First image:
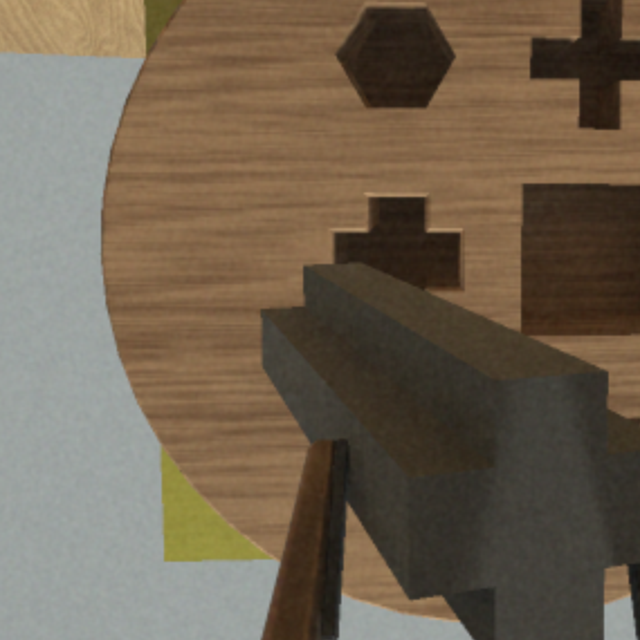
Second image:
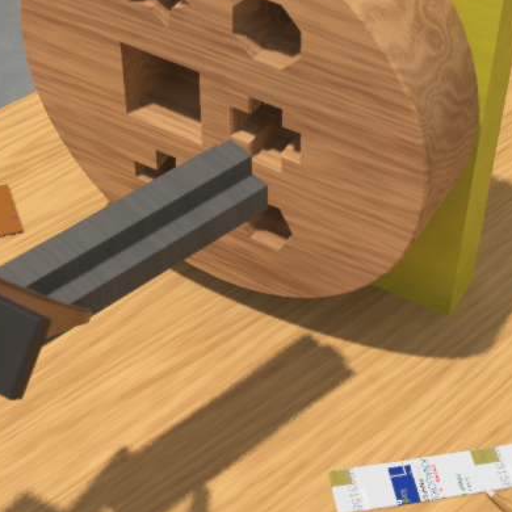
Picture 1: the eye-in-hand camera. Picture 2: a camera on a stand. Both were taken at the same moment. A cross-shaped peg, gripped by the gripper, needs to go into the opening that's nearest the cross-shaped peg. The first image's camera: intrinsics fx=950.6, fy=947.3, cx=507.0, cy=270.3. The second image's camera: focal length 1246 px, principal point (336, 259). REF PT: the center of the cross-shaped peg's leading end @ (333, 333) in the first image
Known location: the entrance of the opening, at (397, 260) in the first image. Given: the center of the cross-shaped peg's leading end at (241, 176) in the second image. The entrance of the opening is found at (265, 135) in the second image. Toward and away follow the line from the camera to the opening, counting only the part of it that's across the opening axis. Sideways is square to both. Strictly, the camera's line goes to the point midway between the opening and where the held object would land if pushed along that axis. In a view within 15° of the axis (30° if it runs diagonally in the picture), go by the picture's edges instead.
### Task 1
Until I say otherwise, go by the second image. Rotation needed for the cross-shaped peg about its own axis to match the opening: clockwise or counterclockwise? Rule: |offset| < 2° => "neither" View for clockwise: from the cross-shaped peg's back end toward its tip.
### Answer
neither
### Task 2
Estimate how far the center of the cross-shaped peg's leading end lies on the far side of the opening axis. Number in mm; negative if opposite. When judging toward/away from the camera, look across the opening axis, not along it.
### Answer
-14.2
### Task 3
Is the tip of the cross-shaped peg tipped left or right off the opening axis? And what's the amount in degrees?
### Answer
15.0° right
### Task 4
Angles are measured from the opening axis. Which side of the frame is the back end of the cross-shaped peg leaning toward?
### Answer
Left
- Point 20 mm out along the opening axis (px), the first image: (392, 270)
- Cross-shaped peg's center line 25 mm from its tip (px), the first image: (363, 359)
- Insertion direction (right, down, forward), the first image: [-0.07, -0.11, 0.99]
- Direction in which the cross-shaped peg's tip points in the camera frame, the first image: [-0.36, -0.11, 0.93]
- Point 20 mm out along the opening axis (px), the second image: (236, 166)
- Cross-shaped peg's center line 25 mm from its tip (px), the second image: (183, 211)
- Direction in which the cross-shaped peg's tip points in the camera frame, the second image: [0.72, -0.48, 0.51]
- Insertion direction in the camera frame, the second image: [0.47, -0.62, 0.63]
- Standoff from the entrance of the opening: 33.1 mm
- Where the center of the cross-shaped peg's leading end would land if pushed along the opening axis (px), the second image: (290, 122)
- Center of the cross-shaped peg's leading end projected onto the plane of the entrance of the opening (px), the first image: (350, 307)
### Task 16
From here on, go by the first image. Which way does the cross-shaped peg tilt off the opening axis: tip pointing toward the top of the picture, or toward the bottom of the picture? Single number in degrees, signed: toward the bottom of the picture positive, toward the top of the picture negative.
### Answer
0.0
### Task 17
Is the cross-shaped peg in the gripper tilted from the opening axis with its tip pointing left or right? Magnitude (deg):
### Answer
17.5° left
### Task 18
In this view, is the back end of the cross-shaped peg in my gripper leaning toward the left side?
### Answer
No
